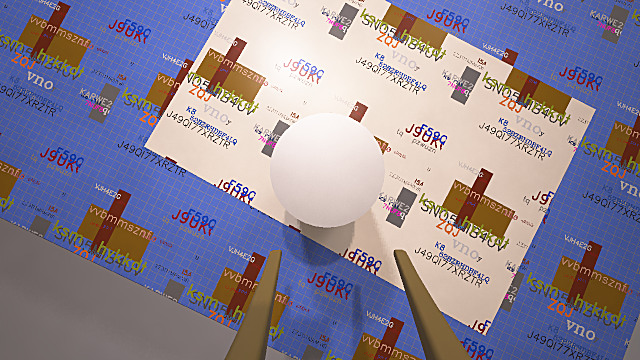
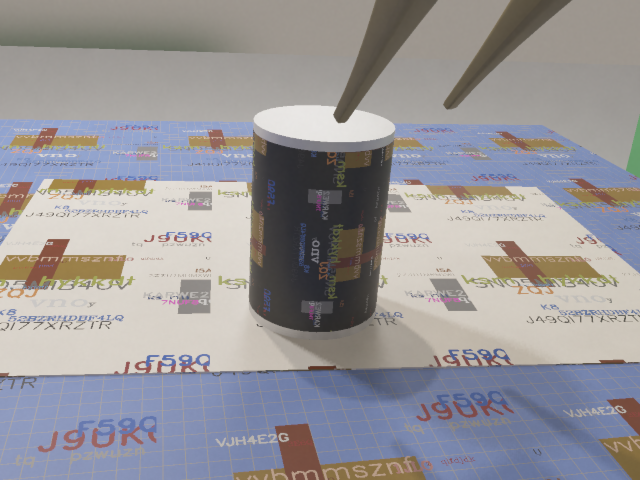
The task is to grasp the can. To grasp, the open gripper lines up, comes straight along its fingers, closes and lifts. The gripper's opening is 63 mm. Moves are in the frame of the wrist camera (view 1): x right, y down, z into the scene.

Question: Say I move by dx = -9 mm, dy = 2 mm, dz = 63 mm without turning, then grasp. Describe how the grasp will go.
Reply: The fingers miss it, and close on air.

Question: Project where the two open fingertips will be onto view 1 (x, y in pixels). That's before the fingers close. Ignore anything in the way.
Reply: (283, 231) and (359, 231)

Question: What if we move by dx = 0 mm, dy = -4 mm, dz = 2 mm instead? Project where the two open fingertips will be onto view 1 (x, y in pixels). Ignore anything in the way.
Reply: (282, 243) and (392, 243)

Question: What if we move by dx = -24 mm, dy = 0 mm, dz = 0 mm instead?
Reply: (238, 252) and (350, 251)

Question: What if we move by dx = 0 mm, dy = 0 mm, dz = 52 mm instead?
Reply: (292, 231) and (372, 231)

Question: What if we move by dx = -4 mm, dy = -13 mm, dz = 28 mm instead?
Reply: (282, 221) and (375, 220)

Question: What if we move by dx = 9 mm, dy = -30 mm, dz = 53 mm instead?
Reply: (304, 193) and (383, 193)

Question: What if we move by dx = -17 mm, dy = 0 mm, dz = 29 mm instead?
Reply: (263, 239) and (355, 238)

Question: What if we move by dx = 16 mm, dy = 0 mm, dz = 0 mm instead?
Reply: (309, 252) and (421, 251)

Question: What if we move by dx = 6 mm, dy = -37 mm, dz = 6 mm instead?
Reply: (293, 186) and (401, 186)
